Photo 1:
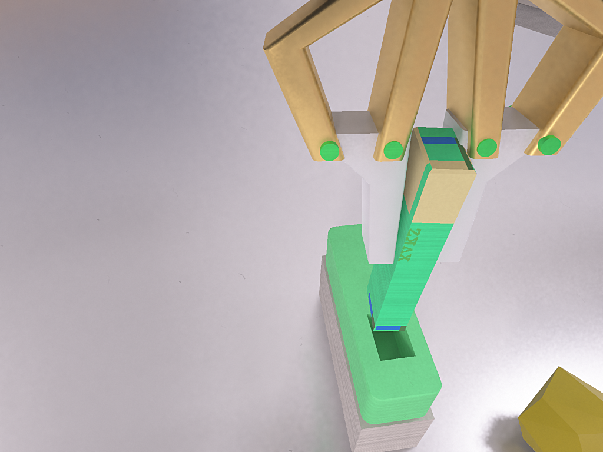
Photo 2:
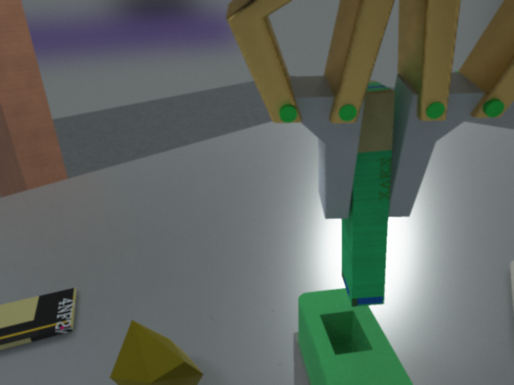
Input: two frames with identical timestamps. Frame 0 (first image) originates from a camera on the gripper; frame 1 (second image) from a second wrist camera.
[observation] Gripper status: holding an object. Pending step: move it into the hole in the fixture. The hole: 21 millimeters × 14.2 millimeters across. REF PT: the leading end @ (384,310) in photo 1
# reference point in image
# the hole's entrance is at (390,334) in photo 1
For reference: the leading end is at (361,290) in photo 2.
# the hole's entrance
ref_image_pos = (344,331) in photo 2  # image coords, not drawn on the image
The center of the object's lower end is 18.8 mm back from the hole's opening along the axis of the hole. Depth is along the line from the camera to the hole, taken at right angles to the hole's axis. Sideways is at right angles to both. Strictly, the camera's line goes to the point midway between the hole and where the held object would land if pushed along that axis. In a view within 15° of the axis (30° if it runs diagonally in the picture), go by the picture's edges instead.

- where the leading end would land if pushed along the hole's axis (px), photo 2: (358,329)
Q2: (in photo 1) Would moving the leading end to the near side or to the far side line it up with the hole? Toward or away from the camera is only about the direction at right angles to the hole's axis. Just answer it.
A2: far side
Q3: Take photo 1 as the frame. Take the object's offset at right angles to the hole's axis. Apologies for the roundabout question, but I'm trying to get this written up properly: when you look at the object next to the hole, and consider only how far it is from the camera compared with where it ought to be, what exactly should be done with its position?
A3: Move it farther from the camera
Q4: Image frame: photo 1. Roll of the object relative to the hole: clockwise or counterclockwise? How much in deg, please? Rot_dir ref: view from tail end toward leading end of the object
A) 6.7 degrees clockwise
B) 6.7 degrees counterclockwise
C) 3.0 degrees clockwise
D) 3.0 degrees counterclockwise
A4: A
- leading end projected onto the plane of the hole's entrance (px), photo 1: (377,335)
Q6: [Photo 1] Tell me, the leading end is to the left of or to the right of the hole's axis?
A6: left
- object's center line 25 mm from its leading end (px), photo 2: (362,231)
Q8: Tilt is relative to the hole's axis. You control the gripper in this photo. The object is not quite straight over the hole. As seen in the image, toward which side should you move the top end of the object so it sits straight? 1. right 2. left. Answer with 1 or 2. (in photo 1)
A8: 2
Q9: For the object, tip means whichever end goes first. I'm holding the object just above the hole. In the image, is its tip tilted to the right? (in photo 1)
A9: No
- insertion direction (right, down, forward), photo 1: [0.00, 0.68, 0.73]
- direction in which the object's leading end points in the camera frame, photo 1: [-0.05, 0.67, 0.74]
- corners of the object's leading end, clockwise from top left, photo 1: (368,291), (393,291), (401,330), (374,330)
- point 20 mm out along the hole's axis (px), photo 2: (347,289)
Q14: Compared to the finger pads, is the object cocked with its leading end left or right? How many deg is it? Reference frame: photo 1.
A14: 3.5 degrees left
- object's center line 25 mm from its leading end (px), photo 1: (399,269)
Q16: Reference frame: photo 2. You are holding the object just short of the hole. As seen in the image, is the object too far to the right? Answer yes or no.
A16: Yes
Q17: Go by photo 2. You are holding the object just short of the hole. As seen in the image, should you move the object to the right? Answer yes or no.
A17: No
